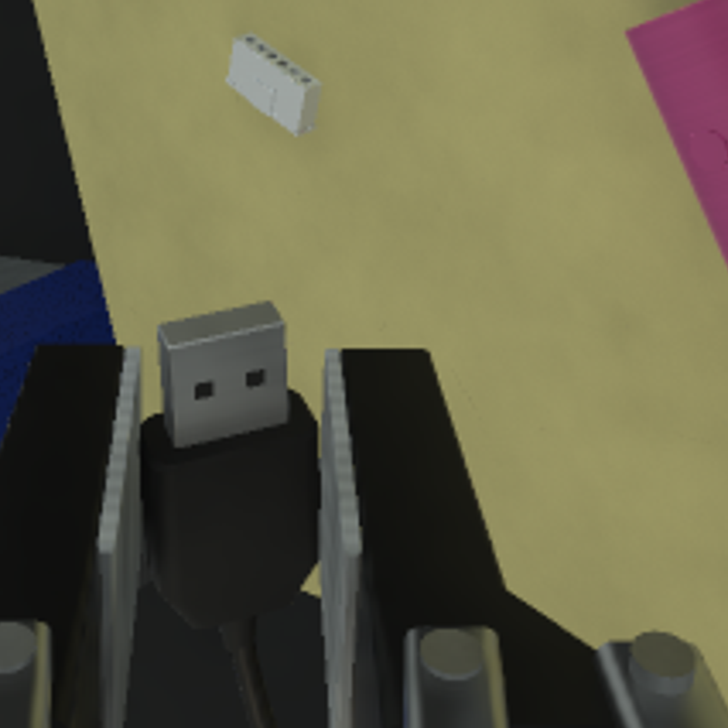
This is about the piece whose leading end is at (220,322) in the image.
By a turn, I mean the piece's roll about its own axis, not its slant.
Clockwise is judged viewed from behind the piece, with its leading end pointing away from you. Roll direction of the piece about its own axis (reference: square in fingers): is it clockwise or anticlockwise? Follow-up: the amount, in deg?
clockwise, 18 degrees
